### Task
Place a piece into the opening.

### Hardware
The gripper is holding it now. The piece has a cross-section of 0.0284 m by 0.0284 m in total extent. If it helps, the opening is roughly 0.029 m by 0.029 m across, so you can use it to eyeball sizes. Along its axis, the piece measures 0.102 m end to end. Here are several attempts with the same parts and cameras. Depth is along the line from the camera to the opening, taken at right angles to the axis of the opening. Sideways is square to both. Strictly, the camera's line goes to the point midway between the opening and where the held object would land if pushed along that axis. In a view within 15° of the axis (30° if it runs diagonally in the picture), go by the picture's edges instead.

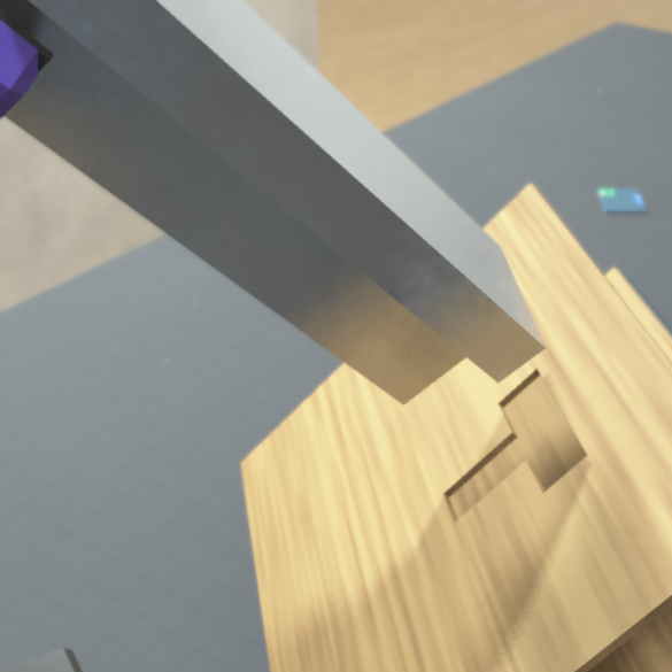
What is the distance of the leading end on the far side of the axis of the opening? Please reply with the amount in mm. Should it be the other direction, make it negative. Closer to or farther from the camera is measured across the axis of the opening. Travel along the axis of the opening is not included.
-0.2
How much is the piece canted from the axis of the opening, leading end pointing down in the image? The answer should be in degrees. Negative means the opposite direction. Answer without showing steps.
-1
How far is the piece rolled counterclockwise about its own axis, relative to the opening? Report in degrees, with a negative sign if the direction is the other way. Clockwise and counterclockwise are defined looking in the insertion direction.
-7
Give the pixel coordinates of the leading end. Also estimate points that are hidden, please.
x=461, y=345
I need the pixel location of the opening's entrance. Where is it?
x=503, y=459
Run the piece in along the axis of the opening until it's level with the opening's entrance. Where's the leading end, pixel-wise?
x=542, y=412
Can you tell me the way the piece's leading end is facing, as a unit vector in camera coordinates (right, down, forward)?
[0.63, 0.45, 0.63]

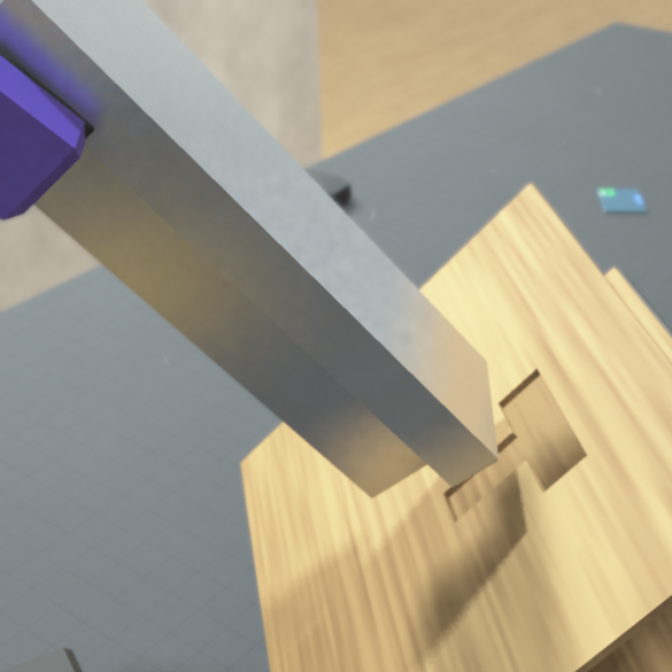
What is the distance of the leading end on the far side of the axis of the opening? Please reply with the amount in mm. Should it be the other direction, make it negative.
2.2
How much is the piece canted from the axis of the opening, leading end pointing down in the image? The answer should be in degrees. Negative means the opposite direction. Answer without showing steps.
6
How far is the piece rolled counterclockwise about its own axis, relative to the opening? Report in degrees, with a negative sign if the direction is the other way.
-11
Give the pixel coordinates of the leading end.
x=433, y=448
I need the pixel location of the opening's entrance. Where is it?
x=503, y=459
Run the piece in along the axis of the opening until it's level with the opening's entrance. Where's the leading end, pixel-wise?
x=477, y=482
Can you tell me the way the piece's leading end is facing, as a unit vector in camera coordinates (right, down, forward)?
[0.63, 0.60, 0.49]
